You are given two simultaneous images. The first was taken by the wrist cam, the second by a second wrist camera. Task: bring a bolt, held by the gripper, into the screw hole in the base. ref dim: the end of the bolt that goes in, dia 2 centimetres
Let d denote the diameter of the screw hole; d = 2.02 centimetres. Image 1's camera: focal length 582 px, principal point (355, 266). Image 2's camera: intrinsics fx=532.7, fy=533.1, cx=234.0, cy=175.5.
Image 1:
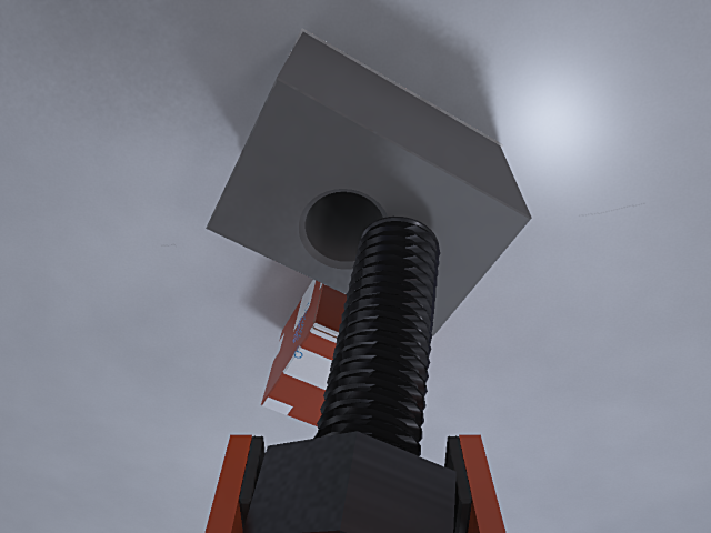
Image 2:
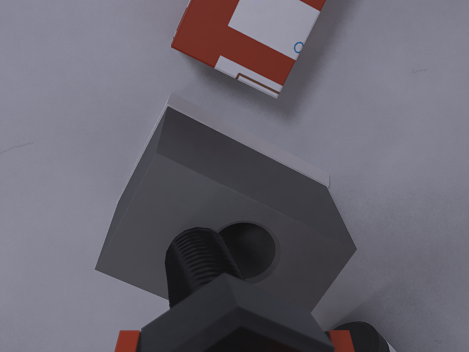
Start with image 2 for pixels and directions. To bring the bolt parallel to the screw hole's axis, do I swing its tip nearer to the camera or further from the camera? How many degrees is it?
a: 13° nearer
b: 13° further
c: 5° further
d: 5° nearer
a

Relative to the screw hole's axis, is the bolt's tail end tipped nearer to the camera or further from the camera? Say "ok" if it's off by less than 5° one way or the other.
nearer

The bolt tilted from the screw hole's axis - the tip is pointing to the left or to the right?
left

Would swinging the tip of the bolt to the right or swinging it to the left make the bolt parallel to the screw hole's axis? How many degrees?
right, 7°

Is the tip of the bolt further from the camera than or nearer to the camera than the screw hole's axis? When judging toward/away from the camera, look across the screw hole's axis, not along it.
nearer

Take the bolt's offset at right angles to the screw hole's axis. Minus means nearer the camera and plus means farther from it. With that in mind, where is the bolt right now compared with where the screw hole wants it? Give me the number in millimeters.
-1.6 mm
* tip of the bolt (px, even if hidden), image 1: (399, 244)
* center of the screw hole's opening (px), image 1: (344, 230)
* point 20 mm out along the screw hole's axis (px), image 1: (339, 275)
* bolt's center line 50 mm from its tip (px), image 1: (370, 429)
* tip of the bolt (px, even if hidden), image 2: (198, 258)
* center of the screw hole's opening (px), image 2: (243, 253)
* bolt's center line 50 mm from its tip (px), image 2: (221, 337)
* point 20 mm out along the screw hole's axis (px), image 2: (247, 293)
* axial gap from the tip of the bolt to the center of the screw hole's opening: 3.9 mm
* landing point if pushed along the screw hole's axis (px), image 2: (198, 251)
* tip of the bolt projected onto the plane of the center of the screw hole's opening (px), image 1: (399, 236)
